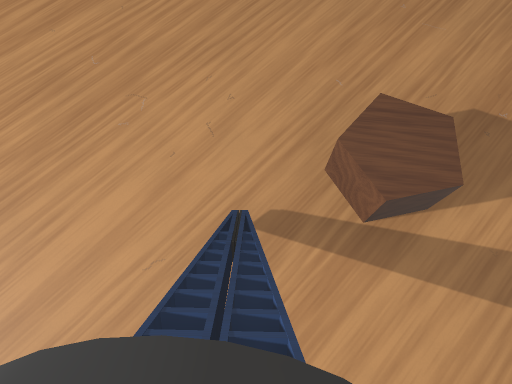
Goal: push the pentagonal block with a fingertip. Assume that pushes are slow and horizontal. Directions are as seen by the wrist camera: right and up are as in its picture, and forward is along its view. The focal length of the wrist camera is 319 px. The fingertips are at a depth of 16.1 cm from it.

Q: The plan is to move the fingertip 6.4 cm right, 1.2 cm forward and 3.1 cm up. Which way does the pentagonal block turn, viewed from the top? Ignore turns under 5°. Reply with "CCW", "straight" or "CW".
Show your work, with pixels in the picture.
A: The push goes from [240, 218] to [359, 159].
In the picture, it goes mostly right.
The center of mass is at [390, 161]. Projected to the push's height, it's at [383, 169].
The push's line passes above the center of mass.
Pushing right, above the center of mass, turns it clockwise.
Answer: CW

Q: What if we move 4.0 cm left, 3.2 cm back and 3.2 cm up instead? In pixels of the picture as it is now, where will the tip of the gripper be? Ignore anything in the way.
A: [137, 146]

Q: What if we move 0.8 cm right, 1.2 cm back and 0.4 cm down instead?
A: [254, 229]
